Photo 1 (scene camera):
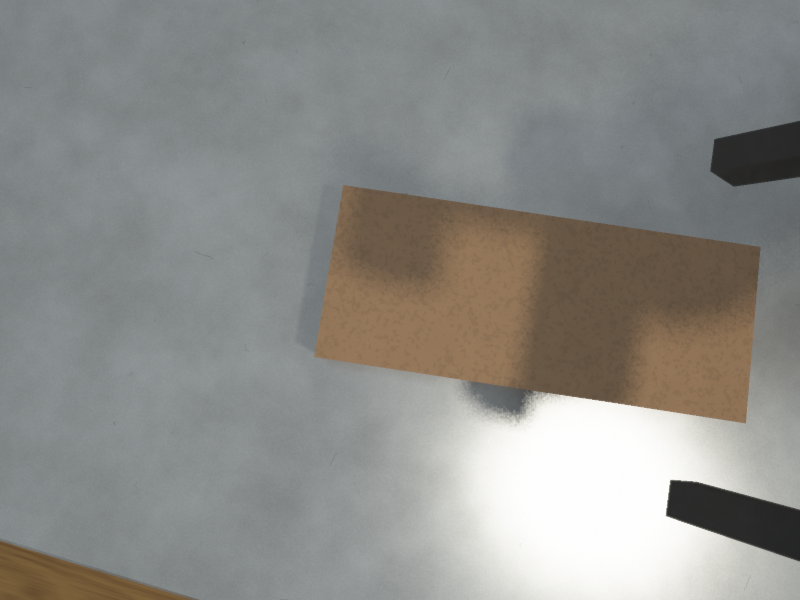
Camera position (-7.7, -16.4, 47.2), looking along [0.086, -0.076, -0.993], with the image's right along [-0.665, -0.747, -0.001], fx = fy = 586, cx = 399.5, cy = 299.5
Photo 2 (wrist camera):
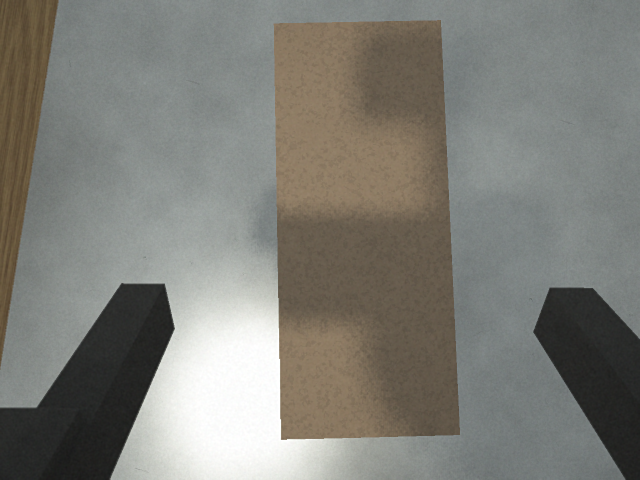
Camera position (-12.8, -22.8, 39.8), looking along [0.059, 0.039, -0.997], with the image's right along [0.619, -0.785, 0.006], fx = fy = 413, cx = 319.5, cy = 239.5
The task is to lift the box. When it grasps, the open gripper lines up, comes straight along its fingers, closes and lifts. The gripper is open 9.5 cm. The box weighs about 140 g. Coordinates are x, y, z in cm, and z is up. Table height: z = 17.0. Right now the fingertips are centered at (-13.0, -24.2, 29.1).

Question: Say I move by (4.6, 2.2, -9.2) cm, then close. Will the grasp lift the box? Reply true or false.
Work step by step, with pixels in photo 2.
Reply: Open fingertips: (263, 185) and (459, 188)
Their height above the table: 2.9 cm
Way in: clear.
The fingers overlap it by 1.1 cm from their tips.
Width at the pads: 8.2 cm
Once gripped, the pads press on it head-on.
Weight: about 140 g
Center of mass: (360, 225)
The pads can hold that.
Answer: true

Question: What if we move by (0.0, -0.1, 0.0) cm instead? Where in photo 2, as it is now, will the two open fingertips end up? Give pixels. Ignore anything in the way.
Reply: (173, 309) and (543, 312)

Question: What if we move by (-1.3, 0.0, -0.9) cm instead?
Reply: (152, 340) and (495, 343)

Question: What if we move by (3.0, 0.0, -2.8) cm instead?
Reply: (258, 226) and (548, 229)

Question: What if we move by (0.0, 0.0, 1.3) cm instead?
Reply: (149, 312) and (571, 316)

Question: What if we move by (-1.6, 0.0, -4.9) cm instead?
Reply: (188, 329) and (444, 332)

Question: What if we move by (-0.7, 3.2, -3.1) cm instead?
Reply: (114, 254) and (400, 257)

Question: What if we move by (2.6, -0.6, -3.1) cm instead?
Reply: (267, 246) and (550, 249)
